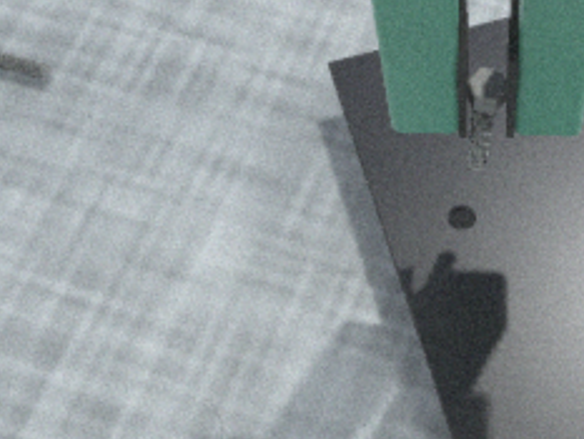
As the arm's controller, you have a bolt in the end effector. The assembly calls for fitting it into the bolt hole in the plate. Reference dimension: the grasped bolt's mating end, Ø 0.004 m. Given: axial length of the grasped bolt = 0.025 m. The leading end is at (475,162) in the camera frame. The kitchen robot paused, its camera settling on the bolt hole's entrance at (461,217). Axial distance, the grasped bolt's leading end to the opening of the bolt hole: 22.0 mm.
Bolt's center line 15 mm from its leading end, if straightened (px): (477,115)
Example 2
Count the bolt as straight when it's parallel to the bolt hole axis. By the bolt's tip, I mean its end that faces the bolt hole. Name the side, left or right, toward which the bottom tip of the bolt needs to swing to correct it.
right
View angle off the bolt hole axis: 28.6°
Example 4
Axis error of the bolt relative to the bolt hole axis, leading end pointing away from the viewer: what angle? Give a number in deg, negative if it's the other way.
+1.6
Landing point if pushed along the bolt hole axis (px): (473,217)
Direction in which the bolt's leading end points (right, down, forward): [-0.09, 0.30, 0.95]
